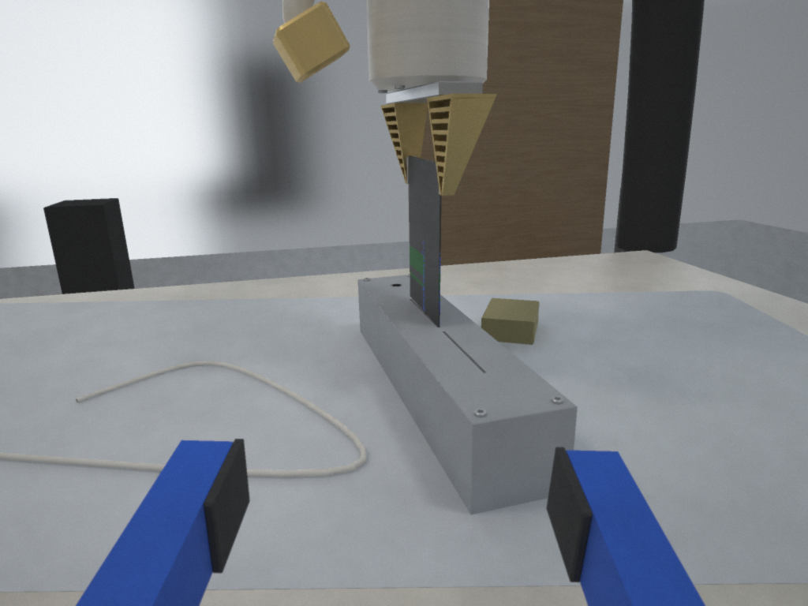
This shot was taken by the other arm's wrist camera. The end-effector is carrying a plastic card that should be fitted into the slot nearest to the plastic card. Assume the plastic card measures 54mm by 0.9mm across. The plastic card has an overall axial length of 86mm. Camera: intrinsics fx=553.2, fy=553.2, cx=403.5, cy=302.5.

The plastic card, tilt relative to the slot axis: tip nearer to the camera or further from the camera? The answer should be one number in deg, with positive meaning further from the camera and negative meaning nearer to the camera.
2
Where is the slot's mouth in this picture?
(423, 312)
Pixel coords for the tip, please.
(423, 310)
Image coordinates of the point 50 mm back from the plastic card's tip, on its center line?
(423, 226)
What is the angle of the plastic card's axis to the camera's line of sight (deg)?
70°
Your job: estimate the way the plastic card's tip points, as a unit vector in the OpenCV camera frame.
[0.01, 0.94, 0.33]
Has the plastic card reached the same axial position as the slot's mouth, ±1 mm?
yes
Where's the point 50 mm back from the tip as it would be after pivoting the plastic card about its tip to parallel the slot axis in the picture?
(422, 225)
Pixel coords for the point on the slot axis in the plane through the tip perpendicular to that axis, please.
(423, 310)
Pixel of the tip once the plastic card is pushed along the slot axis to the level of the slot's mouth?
(423, 312)
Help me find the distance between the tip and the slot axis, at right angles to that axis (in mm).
0 mm
